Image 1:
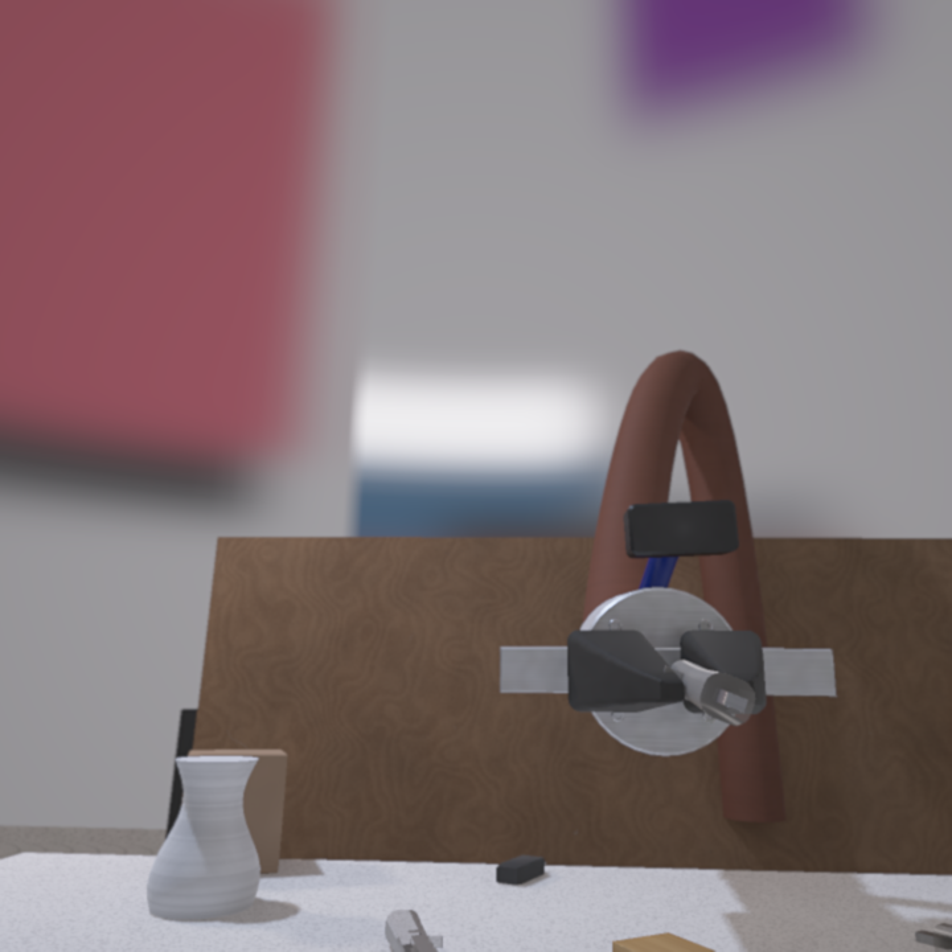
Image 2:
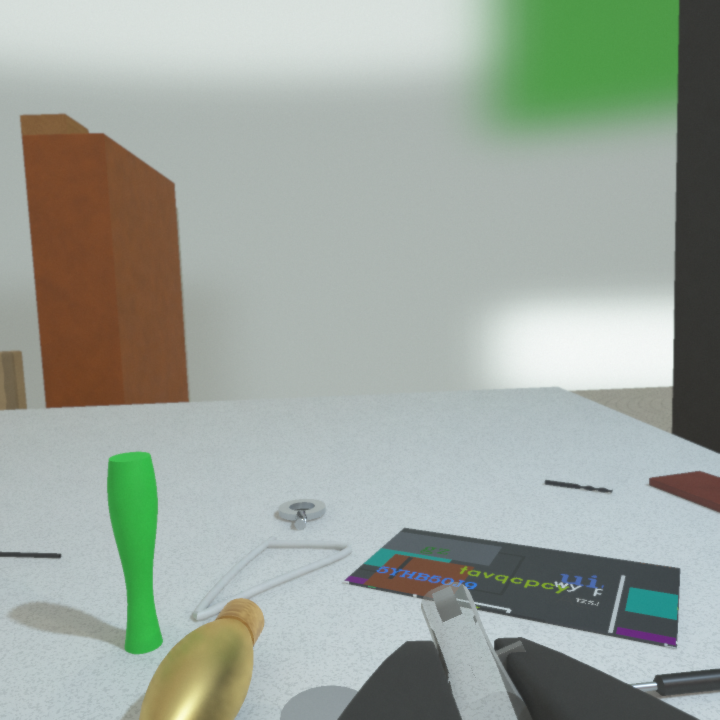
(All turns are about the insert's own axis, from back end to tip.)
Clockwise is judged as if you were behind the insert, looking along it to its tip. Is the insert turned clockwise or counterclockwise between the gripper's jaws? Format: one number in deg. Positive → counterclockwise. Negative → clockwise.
21.7

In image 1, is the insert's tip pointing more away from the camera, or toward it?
toward

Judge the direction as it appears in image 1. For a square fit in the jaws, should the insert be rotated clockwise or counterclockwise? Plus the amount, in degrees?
counterclockwise, 21.7°

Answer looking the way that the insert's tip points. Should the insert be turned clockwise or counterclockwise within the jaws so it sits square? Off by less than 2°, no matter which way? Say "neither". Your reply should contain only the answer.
clockwise
